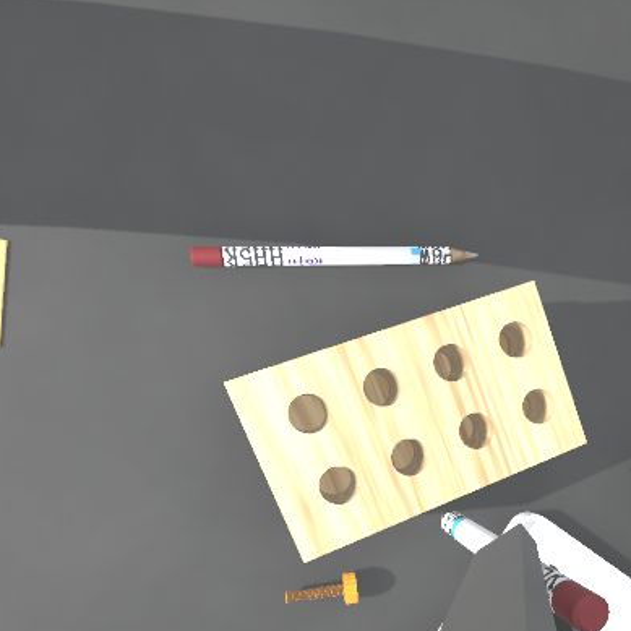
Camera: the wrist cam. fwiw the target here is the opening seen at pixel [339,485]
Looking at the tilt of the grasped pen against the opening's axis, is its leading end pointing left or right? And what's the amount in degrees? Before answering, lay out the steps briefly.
Leading end at (443, 516)
50 mm back along its center line: (481, 541)
If it were straight, that would be at (480, 541)
The difference has a component of 0.8 px right
At about 3.16 px/mm, that's 0.8 / 3.16 = 0.3 mm
Its rear end leans asin(0.3 / 50) = 0° that way
So: 0°
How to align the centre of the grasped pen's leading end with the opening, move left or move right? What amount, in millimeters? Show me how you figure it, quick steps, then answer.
Leading end at (443, 516), opening at (339, 485)
Gap along the axis ≈ 4.0 mm
Pushed straight in, it lands at (440, 514)
Its miss has a component of 100.8 px right
Scale that way ≈ 2.72 px/mm
Offset = 100.8 / 2.72 = 37.1 mm
So: left, 37.1 mm
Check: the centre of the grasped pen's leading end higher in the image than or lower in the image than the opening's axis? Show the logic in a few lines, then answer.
Leading end at (443, 516), opening at (339, 485)
Gap along the axis ≈ 4.0 mm
Pushed straight in, it lands at (440, 514)
Its miss has a component of 34.3 px down in the image
Scale that way ≈ 2.66 px/mm
Offset = 34.3 / 2.66 = 12.9 mm
So: lower
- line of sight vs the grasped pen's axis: 16°
